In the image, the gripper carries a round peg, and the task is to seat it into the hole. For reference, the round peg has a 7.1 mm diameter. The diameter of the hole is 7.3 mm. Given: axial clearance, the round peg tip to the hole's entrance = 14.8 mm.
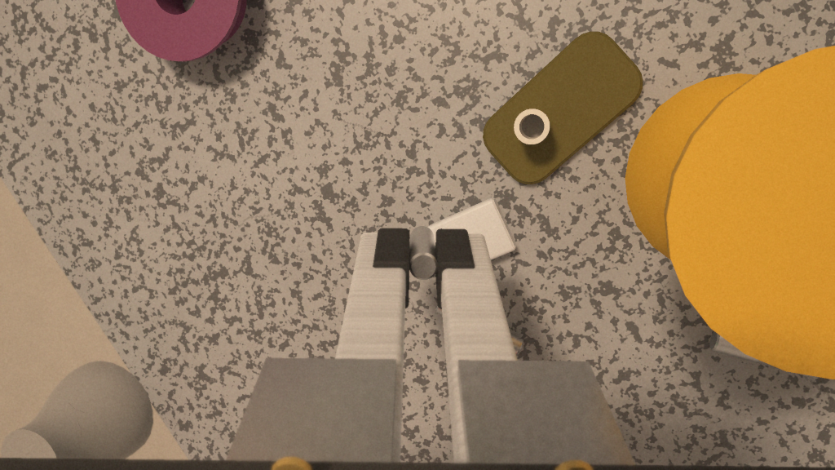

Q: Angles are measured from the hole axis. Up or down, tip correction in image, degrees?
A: Down 2°
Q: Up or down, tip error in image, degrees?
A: Up 2°
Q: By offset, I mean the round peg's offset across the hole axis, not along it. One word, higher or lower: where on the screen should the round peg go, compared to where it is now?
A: higher
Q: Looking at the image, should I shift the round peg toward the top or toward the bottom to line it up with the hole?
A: Shift it toward the top of the image.
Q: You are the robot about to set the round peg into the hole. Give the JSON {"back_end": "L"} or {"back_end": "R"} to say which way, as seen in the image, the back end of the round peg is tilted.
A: {"back_end": "R"}
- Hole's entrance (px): (531,126)
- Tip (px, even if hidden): (422,237)
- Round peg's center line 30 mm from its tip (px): (423,264)
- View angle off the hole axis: 2 deg
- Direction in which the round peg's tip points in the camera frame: [0.01, -0.22, 0.97]
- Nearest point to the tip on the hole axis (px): (529,127)
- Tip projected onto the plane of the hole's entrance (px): (431,228)
